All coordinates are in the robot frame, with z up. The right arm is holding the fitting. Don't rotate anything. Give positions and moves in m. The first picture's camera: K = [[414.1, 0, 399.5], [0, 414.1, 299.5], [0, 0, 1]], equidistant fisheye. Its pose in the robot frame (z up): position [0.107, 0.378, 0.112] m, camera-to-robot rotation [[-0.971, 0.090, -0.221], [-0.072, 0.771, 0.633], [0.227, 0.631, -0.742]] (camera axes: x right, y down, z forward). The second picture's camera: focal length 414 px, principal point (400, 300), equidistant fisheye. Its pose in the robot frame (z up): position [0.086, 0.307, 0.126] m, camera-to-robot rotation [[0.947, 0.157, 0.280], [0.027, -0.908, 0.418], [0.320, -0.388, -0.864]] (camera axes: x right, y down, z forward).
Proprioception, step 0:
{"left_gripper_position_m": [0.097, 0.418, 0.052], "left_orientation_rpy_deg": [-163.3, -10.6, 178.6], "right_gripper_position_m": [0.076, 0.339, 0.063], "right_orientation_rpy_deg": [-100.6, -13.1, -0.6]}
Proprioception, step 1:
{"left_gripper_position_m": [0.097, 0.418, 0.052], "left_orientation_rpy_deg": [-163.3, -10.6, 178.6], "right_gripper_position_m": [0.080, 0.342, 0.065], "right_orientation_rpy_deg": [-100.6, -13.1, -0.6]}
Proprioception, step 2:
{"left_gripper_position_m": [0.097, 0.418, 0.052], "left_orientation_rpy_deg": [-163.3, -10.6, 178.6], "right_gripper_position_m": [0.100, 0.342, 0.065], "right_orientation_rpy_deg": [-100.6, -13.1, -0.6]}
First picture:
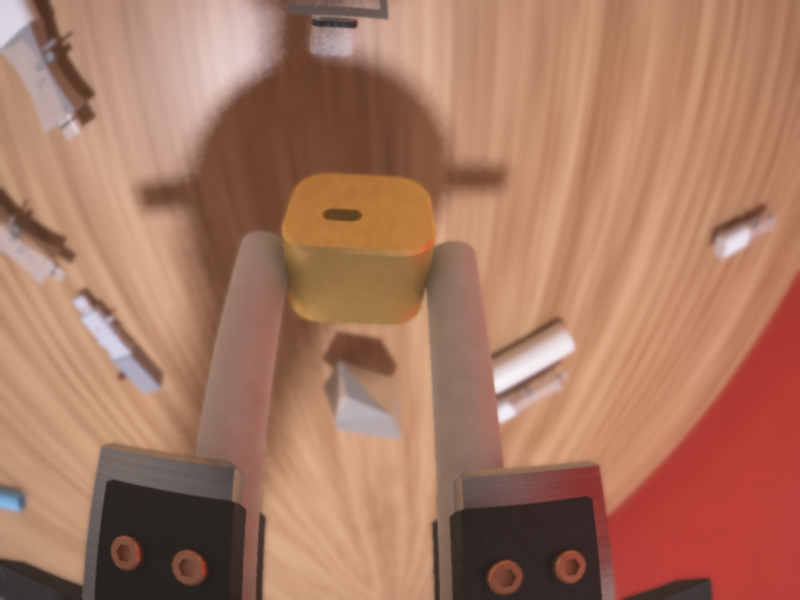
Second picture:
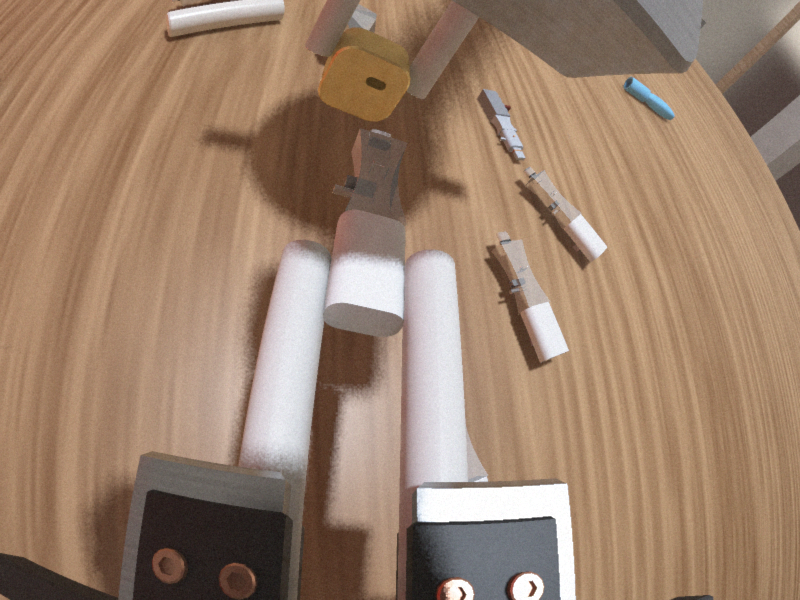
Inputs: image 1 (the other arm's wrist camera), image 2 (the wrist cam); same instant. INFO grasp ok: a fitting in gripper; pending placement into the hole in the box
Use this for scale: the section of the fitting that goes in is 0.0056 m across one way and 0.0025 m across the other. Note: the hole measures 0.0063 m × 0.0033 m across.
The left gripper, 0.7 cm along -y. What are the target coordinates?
[0.097, 0.411, 0.052]
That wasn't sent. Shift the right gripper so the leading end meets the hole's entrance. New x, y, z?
[0.098, 0.367, 0.062]
